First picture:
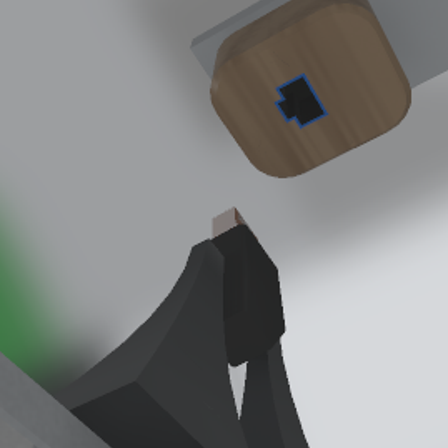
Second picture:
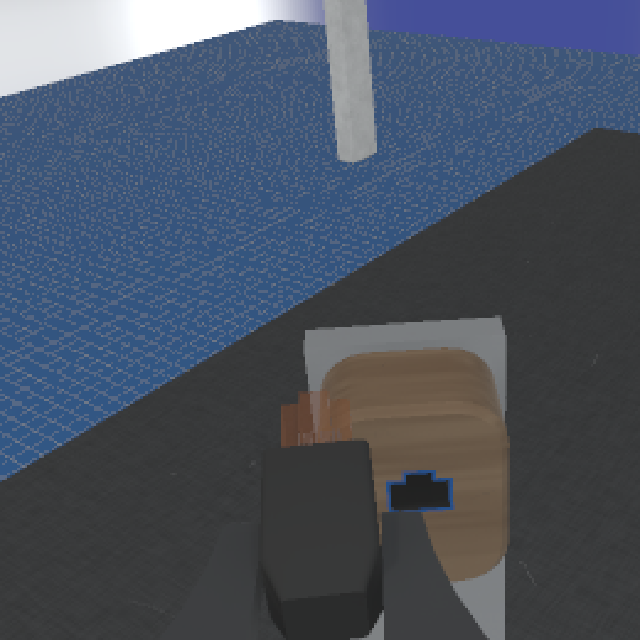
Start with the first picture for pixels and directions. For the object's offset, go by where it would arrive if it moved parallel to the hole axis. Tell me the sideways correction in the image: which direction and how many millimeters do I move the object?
Right, 17.7 mm

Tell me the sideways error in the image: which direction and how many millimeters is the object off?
Left, 17.7 mm

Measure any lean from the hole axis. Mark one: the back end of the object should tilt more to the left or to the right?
left

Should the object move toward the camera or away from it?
toward

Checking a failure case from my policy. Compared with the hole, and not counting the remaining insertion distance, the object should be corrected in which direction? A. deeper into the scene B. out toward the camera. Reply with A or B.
B

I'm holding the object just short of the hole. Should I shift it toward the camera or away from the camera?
I should shift it toward the camera.

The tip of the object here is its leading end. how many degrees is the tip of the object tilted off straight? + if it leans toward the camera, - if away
-6°

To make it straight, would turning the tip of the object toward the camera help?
Yes

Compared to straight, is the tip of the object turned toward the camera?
No
